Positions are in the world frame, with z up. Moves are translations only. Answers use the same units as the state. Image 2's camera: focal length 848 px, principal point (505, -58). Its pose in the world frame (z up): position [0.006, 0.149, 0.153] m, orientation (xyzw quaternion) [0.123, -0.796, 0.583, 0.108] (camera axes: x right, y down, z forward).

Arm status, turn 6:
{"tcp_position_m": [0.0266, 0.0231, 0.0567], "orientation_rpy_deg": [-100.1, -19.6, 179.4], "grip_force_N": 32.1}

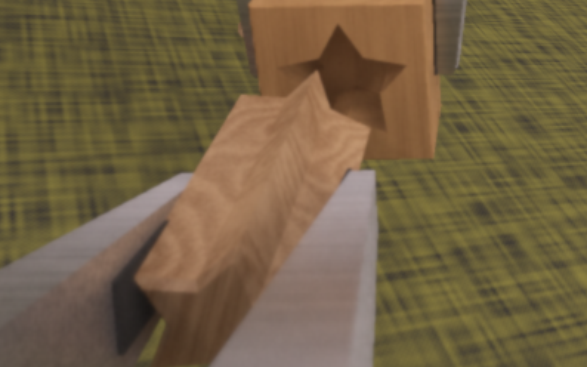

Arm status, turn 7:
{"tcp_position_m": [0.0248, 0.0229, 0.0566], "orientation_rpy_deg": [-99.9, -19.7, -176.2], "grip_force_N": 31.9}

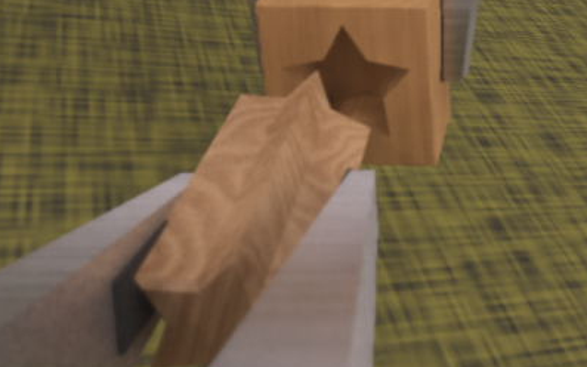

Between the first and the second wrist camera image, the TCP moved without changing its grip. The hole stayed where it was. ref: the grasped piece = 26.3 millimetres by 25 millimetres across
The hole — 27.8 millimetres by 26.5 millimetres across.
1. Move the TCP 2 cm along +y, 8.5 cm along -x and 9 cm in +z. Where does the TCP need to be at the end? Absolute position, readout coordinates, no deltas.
[-0.0602, 0.0429, 0.1466]

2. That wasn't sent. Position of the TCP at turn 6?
[0.0266, 0.0231, 0.0567]
